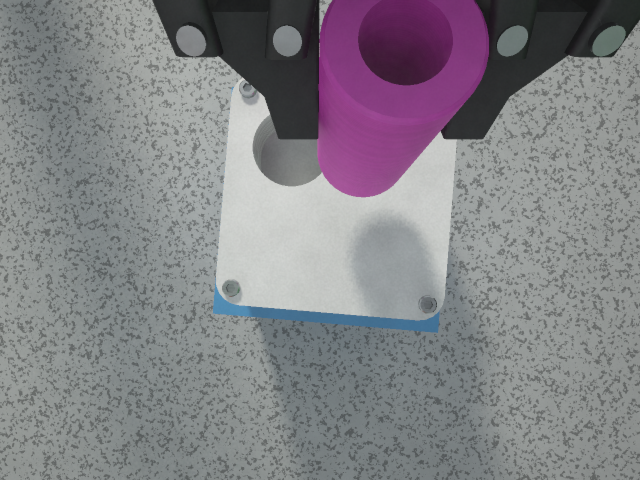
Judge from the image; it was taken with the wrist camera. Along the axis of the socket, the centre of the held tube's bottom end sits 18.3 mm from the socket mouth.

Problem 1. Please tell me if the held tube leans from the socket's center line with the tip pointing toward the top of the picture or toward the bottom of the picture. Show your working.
Tip at [362, 153]
50 mm back along its center line: [402, 46]
If it were straight, that would be at [395, 66]
The difference has a component of 20.3 px toward the top of the picture
At about 6.61 px/mm, that's 20.3 / 6.61 = 3.1 mm
Its upper end leans asin(3.1 / 50) = 4° that way, so its tip points toward the bottom of the picture
Answer: Down
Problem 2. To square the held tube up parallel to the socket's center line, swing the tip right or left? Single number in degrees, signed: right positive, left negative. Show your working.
Tip at [362, 153]
50 mm back along its center line: [402, 46]
If it were straight, that would be at [395, 66]
The difference has a component of 7.2 px right
At about 6.68 px/mm, that's 7.2 / 6.68 = 1.1 mm
Its upper end leans asin(1.1 / 50) = 1° that way, so its tip points left
Answer: 1
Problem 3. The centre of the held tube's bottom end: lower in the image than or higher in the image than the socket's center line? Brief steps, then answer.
Tip at [362, 153], socket at [291, 146]
Gap along the axis ≈ 18.3 mm
Pushed straight in, it lands at [356, 167]
Its miss has a component of 20.9 px toward the bottom of the picture
Scale that way ≈ 3.05 px/mm
Offset = 20.9 / 3.05 = 6.9 mm
Answer: Lower
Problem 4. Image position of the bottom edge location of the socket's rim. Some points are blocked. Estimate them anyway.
[291, 186]
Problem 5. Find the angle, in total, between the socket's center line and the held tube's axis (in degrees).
4
